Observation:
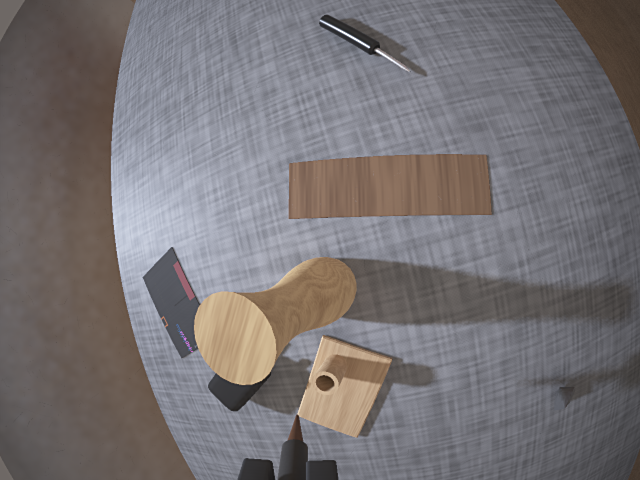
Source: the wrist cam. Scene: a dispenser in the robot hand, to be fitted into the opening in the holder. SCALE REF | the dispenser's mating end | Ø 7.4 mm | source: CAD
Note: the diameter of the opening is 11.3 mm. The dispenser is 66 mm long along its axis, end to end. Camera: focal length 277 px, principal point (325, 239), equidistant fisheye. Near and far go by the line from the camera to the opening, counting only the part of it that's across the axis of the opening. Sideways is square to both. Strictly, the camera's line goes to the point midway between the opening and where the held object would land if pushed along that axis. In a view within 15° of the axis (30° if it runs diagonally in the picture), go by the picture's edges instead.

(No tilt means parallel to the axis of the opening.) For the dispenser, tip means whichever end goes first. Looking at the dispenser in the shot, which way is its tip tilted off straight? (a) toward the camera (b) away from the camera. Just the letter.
b

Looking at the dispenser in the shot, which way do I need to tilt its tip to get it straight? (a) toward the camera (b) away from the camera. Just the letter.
a

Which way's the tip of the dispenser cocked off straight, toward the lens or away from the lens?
Away

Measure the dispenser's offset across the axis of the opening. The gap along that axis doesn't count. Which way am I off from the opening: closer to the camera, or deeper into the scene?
Deeper into the scene.

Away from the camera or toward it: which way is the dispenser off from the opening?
away

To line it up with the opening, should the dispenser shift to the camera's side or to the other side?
the camera's side

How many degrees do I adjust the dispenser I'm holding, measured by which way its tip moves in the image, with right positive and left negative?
15°

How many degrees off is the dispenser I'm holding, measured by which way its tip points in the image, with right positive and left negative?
-15°

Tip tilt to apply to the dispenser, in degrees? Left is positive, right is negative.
-15°

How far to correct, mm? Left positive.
-3 mm
